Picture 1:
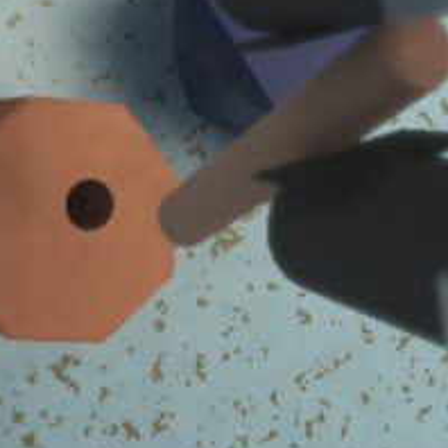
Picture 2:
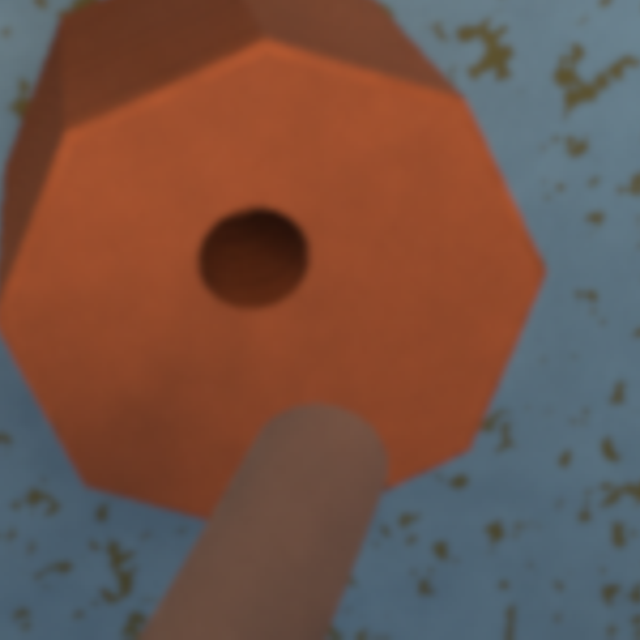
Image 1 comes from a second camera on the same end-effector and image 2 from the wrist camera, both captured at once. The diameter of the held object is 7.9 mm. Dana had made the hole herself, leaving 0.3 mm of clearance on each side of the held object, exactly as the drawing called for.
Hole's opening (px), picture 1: (89, 204)
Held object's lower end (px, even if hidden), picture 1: (182, 220)
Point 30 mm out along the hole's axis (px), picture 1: (165, 217)
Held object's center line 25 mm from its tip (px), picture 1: (259, 165)
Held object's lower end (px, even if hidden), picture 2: (322, 458)
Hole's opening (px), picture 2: (253, 258)
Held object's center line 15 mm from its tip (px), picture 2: (266, 574)
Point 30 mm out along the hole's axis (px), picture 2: (309, 420)
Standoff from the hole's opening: 35 mm
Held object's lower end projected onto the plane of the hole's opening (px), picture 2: (253, 258)
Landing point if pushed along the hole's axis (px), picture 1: (90, 204)
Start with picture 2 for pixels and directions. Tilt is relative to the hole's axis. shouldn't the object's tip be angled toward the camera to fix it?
yes
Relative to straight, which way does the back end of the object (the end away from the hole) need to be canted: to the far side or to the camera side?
Far side
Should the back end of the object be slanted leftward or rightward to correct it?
It should be slanted rightward.
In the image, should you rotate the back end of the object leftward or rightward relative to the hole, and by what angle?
Rightward, 17°
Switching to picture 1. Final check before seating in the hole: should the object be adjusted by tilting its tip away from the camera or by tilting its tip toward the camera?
It should be adjusted by tilting its tip 7° toward the camera.
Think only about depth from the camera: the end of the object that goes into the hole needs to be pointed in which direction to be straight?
Toward the camera
